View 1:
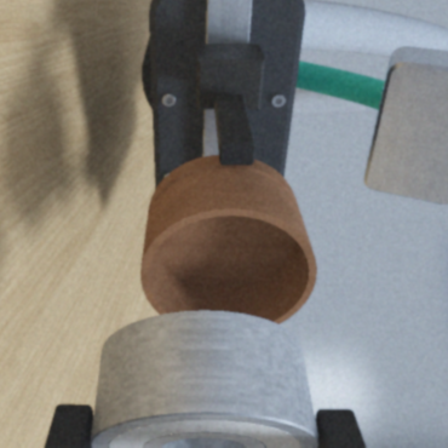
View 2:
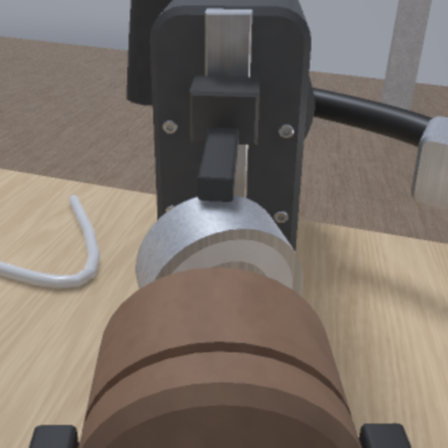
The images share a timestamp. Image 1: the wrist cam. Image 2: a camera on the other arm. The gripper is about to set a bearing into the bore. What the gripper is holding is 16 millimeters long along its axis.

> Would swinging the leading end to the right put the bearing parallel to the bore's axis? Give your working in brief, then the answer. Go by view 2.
Leading end at (227, 299)
10 mm back along its center line: (215, 273)
If it were straight, that would be at (225, 272)
The difference has a component of 9.4 px to the left
At about 3.83 px/mm, that's 9.4 / 3.83 = 2.5 mm
Its tail end leans asin(2.5 / 10) = 14° that way, so its leading end points to the right
Answer: No
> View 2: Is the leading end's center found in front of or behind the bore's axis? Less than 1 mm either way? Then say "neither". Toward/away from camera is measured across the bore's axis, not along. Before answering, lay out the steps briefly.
View 2: leading end at (227, 299), bore at (214, 361)
View 1: leading end at (201, 357), bore at (227, 279)
Let g be the gap along the axis, d the offset away from view 2's camera, and s the offset to the right in view 2
s ≈ 3.7 mm
In view 2 it looks 13.7 mm out along the axis: 0.73 g - 0.68 d + 0.02 s = 13.7
In view 1 it looks -6.8 mm across the axis (right is positive): -0.98 d + 0.17 s = -6.8
Solving: g = 25.7 mm, d = 7.6 mm
Answer: Behind
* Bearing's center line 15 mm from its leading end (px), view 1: (203, 441)
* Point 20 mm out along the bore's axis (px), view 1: (234, 346)
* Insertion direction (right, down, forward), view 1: [0.02, -0.52, 0.86]
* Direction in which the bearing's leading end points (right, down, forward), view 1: [0.01, -0.71, 0.70]
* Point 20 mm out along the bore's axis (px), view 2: (211, 291)
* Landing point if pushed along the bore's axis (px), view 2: (234, 388)
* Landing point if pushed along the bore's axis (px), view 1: (199, 266)
